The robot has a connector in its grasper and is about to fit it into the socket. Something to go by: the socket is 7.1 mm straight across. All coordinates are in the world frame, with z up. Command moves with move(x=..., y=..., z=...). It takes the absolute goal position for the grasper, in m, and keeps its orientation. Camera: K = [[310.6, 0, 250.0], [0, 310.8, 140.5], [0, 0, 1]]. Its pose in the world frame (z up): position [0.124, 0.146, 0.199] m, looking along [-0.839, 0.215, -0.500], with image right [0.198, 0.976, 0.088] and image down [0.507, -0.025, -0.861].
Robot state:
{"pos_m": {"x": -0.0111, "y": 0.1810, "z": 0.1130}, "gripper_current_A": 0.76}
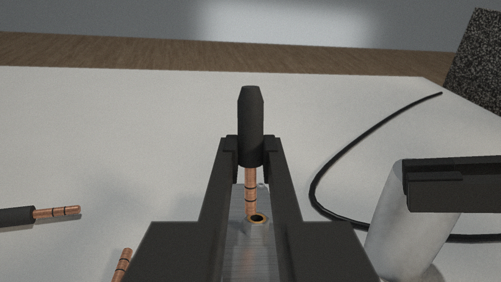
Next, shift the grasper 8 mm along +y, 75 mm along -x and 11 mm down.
move(x=-0.0861, y=0.1890, z=0.1020)

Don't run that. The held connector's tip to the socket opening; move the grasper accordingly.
move(x=-0.0096, y=0.1844, z=0.1107)
